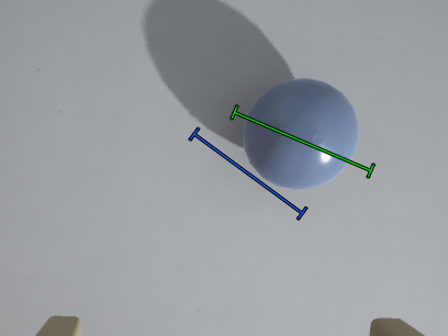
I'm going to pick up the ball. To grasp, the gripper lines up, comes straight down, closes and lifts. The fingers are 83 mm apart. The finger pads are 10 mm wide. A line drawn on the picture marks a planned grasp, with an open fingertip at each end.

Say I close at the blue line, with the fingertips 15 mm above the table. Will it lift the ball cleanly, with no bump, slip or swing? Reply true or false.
false
